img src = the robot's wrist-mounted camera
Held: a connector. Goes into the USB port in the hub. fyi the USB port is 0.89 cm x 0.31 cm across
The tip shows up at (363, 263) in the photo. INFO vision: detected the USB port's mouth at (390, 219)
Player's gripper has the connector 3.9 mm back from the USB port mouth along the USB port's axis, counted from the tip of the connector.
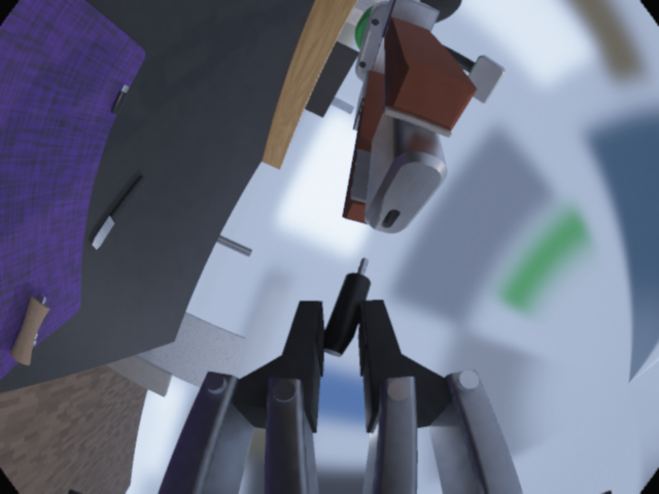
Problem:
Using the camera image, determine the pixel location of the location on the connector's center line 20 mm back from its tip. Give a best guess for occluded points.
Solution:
(344, 318)
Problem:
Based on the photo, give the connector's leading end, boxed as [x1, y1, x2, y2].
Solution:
[358, 257, 368, 269]
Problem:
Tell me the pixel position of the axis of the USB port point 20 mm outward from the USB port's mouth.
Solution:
(385, 290)
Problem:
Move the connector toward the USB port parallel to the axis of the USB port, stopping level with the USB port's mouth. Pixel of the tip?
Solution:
(364, 253)
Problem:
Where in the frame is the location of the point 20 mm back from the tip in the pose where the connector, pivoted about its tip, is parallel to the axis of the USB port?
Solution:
(355, 322)
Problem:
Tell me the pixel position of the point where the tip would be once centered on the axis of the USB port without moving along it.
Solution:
(389, 231)
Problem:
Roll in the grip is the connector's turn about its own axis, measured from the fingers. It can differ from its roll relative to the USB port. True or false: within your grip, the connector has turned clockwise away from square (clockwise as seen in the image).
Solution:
True
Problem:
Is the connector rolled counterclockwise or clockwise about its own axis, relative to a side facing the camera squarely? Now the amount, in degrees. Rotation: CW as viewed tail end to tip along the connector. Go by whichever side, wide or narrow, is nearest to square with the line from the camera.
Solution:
Clockwise, 3°
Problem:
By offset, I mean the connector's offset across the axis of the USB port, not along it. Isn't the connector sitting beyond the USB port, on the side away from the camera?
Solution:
Yes
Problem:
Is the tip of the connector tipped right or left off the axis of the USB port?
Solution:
Right
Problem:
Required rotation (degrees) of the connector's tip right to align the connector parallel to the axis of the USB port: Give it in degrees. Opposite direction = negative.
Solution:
-9
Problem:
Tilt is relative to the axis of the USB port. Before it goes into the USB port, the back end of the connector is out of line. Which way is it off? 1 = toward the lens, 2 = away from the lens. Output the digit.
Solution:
1
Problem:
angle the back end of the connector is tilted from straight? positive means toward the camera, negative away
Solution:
+7°
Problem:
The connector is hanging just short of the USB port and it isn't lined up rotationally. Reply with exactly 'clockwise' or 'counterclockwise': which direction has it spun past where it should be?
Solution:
counterclockwise
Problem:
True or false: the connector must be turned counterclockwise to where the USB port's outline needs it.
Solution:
False
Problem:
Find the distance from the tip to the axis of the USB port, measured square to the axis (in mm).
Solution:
21.9 mm
